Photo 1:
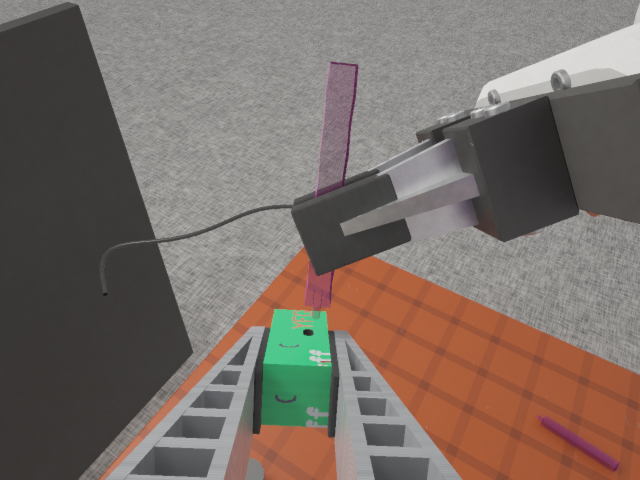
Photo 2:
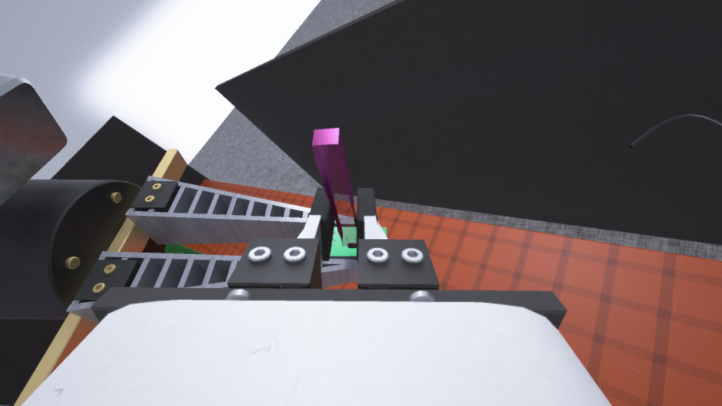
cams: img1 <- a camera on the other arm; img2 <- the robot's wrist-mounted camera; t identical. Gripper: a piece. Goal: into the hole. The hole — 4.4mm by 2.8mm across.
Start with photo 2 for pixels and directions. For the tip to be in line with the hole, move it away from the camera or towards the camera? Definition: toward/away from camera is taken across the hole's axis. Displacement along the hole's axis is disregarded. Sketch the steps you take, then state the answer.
Photo 2: tip at (352, 244), hole at (352, 245)
Photo 1: tip at (315, 316), hole at (308, 332)
Let g be the gap along the axis, d the offset away from photo 2's camera, and s the offset to the right in photo 2
s ≈ 0.1 mm
In photo 2 it looks 0.7 mm out along the axis: 0.48 g + 0.88 d = 0.7
In photo 1 it looks 4.4 mm out along the axis: 0.92 g - 0.02 d + 0.4 s = 4.4
Solving: g = 4.7 mm, d = -1.8 mm
Answer: away
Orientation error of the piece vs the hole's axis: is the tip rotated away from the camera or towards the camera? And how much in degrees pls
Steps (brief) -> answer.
If it were straight, the piece would be seen about 29° from end-on
It's seen about 28° from end-on
Its back end leans 29 - 28 = 1° towards the camera, so its tip points away from the camera
Answer: away, 1°
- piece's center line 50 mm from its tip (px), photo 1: (336, 127)
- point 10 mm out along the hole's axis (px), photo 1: (310, 297)
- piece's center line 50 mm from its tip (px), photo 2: (334, 171)
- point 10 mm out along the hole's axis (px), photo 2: (352, 234)
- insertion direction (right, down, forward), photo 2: [-0.02, 0.61, 0.79]
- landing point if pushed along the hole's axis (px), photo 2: (352, 248)
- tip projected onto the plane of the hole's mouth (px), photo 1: (314, 332)
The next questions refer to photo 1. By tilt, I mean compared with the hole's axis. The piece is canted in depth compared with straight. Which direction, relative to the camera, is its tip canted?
Away from the camera
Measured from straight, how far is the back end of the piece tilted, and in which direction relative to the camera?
6°, toward the camera
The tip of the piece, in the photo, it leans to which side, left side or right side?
left
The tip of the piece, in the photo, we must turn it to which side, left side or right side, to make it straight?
right
